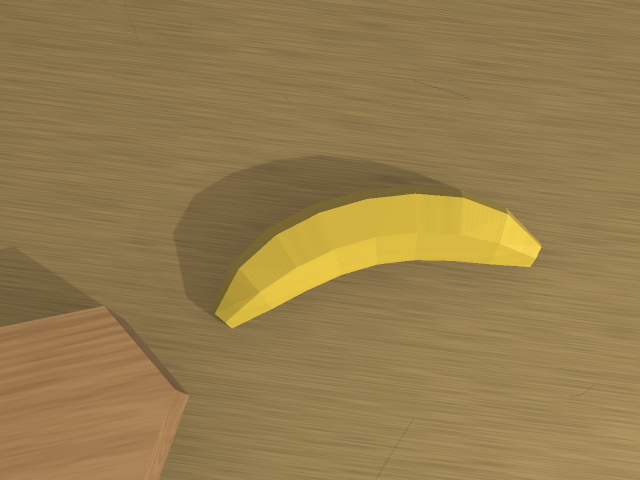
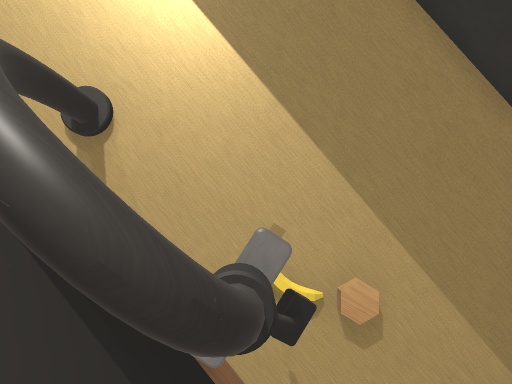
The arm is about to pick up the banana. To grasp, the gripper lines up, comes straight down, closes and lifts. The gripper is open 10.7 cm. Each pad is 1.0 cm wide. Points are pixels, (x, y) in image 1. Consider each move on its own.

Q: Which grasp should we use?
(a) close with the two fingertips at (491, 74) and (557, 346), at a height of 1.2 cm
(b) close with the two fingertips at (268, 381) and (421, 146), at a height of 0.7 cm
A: (b)

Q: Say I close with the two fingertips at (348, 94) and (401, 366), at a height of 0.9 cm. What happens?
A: It's held firmly, and lifts cleanly.

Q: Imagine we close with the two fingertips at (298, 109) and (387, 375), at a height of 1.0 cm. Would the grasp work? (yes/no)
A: yes

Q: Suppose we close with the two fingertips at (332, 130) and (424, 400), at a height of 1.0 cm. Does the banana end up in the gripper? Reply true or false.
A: true
